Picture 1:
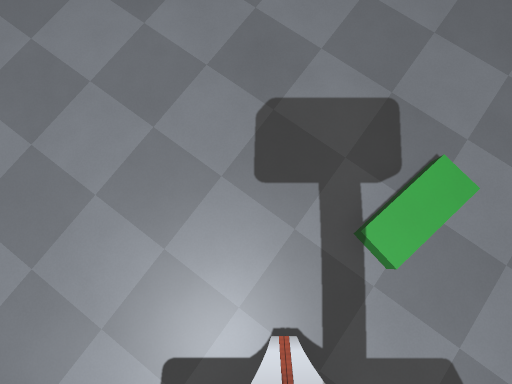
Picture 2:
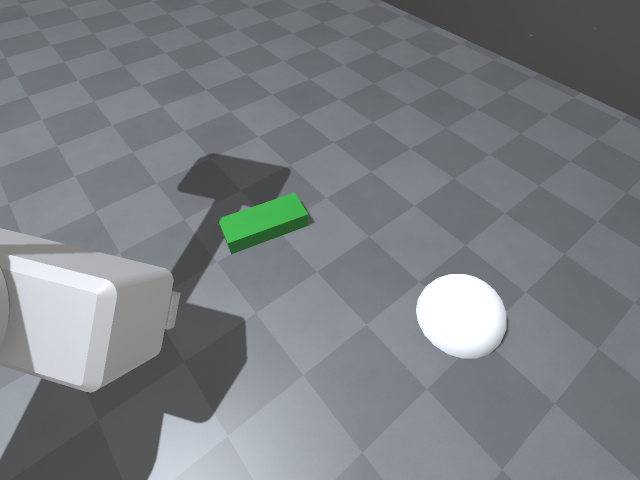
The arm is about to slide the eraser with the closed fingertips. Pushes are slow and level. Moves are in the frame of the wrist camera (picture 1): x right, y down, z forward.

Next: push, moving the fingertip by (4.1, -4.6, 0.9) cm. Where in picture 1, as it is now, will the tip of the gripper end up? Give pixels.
(372, 227)

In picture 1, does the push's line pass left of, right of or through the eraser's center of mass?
Left of it

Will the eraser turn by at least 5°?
Yes

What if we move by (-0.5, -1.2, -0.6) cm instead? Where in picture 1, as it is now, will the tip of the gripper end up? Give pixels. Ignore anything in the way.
(272, 317)

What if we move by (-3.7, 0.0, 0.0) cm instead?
(195, 338)
